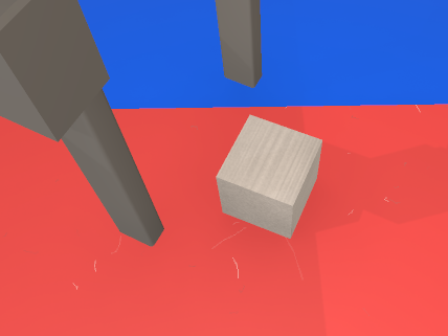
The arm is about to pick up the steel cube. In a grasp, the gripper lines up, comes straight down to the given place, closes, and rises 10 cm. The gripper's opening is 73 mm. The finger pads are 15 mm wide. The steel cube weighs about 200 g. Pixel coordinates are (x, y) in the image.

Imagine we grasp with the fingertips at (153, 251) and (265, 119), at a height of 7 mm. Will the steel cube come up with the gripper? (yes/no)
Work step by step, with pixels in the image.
Way in: clear.
The fingers overlap it by 23 mm from their tips.
They meet a corner or a slope.
That's too steep for friction to hold.
Answer: no
